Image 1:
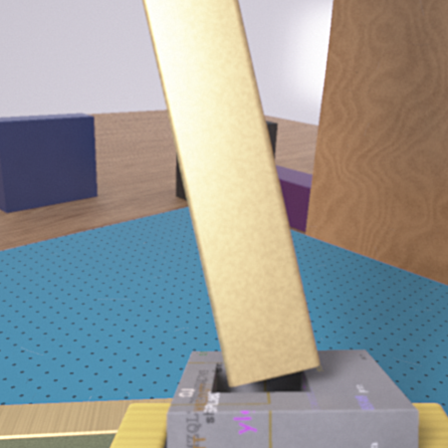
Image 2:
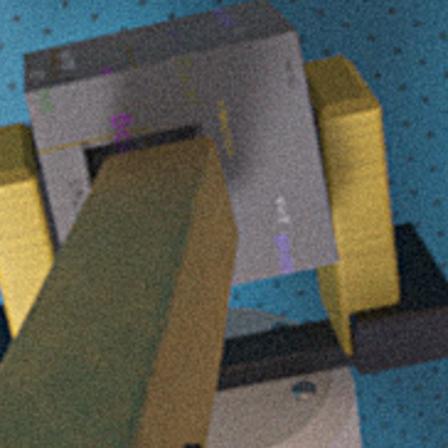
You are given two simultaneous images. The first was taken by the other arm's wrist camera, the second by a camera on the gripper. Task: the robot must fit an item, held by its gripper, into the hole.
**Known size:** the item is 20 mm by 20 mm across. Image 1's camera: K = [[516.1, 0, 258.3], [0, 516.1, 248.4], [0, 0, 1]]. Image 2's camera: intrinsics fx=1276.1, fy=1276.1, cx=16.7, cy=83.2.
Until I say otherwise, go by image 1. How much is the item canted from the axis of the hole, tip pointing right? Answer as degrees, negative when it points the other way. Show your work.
Tip at [271, 365]
50 mm back along its center line: [223, 153]
If it were straight, that would be at [271, 146]
The difference has a component of 47.8 px left
At about 4.41 px/mm, that's 47.8 / 4.41 = 10.8 mm
Its tail end leans asin(10.8 / 50) = 12° that way, so its tip points right
Answer: 12

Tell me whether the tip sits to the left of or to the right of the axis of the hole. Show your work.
Tip at [271, 365], hole at [260, 376]
Gap along the axis ≈ 2.9 mm
Pushed straight in, it lands at [271, 378]
Its miss has a component of 11.6 px right
Scale that way ≈ 4.32 px/mm
Offset = 11.6 / 4.32 = 2.7 mm
Answer: Right

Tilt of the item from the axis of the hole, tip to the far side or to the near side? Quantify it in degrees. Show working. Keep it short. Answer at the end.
If it were straight, the item would be seen about 73° from end-on
It's seen about 77° from end-on
Its tail end leans 77 - 73 = 4° to the far side, so its tip points to the near side
Answer: Near side, 4°
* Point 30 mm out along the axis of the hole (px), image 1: [259, 248]
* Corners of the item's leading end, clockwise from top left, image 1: [228, 366], [306, 347], [321, 365], [229, 387]
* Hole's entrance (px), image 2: [153, 191]
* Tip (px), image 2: [171, 199]
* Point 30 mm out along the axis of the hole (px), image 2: [174, 256]
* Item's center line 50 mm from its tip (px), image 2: [134, 317]
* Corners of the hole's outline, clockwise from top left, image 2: [82, 149], [200, 122], [224, 233], [107, 258]
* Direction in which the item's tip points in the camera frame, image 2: [0.22, -0.24, 0.95]
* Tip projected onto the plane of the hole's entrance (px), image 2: [169, 194]

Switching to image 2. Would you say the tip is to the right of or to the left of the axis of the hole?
Right

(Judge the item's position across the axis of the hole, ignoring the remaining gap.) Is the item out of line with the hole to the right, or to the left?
right
